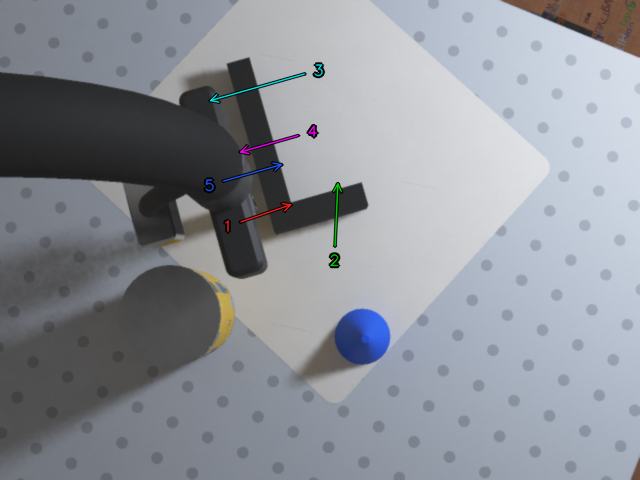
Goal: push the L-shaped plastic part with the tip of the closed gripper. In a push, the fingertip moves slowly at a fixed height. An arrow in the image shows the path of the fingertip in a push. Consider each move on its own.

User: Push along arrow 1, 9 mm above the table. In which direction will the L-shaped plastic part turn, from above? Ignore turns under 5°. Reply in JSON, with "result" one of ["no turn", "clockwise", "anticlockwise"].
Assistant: {"result": "anticlockwise"}

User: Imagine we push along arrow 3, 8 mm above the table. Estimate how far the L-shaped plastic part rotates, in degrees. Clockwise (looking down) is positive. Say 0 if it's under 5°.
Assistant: -28

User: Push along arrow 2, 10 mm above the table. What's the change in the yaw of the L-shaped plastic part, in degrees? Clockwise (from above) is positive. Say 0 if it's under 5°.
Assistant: -17

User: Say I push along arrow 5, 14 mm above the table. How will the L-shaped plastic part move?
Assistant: It slides along with almost no turn.
